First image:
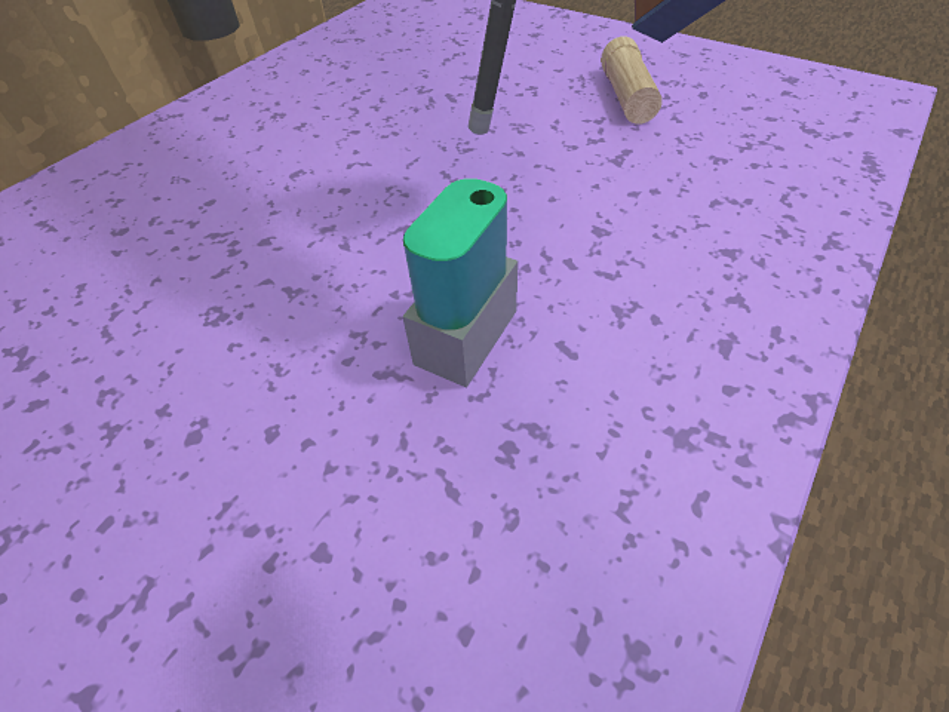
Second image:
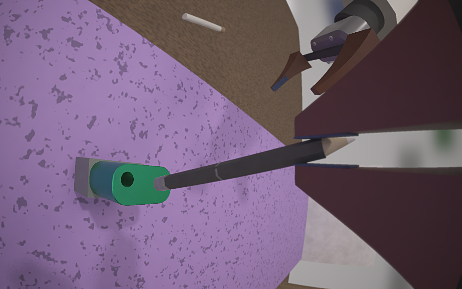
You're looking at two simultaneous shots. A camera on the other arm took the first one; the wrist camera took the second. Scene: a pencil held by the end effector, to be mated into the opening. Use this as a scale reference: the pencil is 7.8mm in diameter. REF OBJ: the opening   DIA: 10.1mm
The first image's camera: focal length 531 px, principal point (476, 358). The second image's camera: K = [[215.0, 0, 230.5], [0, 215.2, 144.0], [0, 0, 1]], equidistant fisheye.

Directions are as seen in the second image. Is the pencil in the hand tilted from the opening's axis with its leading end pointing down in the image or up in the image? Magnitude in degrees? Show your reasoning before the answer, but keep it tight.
Leading end at (157, 184)
50 mm back along its center line: (235, 168)
If it were straight, that would be at (238, 195)
The difference has a component of 26.6 px up in the image
At about 2.45 px/mm, that's 26.6 / 2.45 = 10.9 mm
Its tail end leans asin(10.9 / 50) = 13° that way, so its leading end points down in the image
Answer: 13 degrees down
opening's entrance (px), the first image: (481, 197)
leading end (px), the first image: (478, 130)
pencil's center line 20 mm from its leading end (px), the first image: (488, 75)
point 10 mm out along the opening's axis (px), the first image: (481, 175)
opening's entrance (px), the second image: (127, 179)
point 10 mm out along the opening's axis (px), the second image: (135, 181)
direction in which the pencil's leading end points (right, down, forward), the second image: [-0.84, 0.24, 0.49]
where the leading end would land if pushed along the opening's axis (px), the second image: (129, 179)
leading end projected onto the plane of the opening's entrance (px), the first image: (480, 199)
